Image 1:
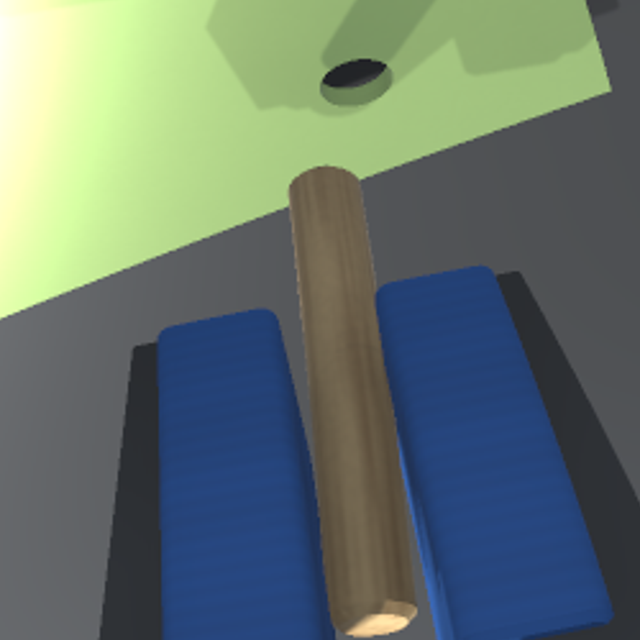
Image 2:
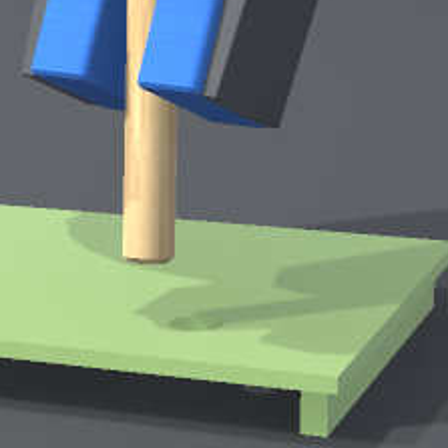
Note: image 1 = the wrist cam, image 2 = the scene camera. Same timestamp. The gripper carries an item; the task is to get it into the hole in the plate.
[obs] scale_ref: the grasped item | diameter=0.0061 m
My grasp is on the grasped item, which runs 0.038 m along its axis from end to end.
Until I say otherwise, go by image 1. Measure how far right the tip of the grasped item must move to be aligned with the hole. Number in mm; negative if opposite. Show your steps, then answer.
Tip at (323, 184), hole at (356, 83)
Gap along the axis ≈ 7.4 mm
Pushed straight in, it lands at (307, 114)
Its miss has a component of 55.8 px left
Scale that way ≈ 11.66 px/mm
Offset = 55.8 / 11.66 = 4.8 mm
Answer: 4.8

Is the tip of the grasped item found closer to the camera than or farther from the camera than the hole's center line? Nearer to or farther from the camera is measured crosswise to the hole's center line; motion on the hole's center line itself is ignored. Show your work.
Image 1: tip at (323, 184), hole at (356, 83)
Image 2: tip at (148, 262), hole at (195, 323)
Let g be the gap along the axis, d the offset away from image 1's camera, and s the offset to the right in image 1
s ≈ -4.8 mm
In image 1 it looks 7.4 mm out along the axis: 0.8 g + 0.6 d + 0.02 s = 7.4
In image 2 it looks 7.1 mm out along the axis: 0.96 g - 0.24 d - 0.15 s = 7.1
Solving: g = 7.3 mm, d = 2.7 mm
Answer: farther

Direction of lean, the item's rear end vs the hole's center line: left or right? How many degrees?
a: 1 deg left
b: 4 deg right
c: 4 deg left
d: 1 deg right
c

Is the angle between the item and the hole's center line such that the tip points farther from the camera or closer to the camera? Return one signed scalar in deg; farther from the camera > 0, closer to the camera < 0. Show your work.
If it were straight, the item would be seen about 58° from end-on
It's seen about 50° from end-on
Its rear end leans 58 - 50 = 8° closer to the camera, so its tip points farther from the camera
Answer: 8
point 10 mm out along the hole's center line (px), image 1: (382, 180)
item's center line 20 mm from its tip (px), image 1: (350, 393)
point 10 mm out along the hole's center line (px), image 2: (195, 240)
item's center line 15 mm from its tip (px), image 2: (150, 134)
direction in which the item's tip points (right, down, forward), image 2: [-0.01, 1.00, 0.05]
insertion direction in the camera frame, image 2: [0.02, 0.98, 0.20]
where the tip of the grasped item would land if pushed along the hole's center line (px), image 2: (148, 322)

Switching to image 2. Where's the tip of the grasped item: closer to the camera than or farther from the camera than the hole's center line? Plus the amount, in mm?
0.2 mm farther

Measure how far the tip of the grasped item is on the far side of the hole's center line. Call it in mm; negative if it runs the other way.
0.2
